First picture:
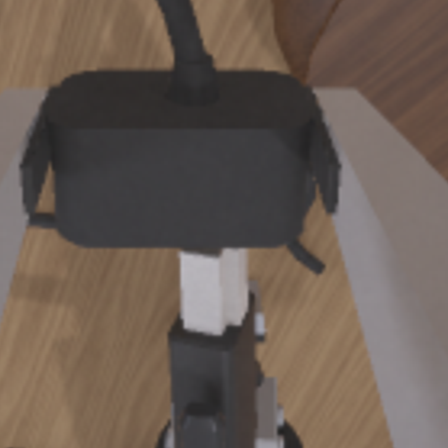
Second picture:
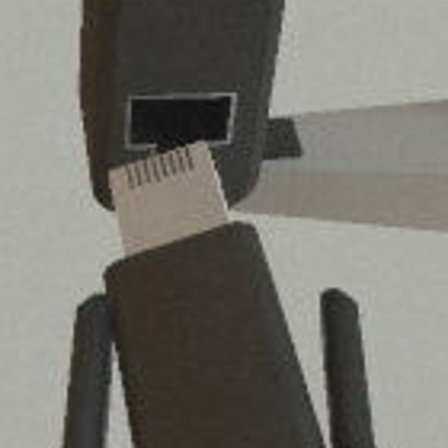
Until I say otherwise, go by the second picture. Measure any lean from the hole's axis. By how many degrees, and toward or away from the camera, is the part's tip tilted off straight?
3 degrees, toward the camera.
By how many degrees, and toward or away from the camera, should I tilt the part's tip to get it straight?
3 degrees, away from the camera.
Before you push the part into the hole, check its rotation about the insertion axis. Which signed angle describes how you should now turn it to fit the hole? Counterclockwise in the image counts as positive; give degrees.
-20°
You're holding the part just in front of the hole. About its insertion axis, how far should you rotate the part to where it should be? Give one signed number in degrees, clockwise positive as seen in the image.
+20°
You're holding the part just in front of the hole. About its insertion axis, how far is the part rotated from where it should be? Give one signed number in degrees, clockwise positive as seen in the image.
-20°
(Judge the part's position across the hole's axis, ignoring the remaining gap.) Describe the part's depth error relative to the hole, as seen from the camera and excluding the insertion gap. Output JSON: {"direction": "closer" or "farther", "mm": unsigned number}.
{"direction": "farther", "mm": 2.3}
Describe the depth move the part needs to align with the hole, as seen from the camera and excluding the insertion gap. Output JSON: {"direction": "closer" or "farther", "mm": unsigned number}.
{"direction": "closer", "mm": 2.3}
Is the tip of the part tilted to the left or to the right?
The tip is tilted to the left.
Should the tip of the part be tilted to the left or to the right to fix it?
The tip should be tilted to the right.
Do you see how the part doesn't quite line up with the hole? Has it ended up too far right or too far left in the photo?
It's ended up too far left.
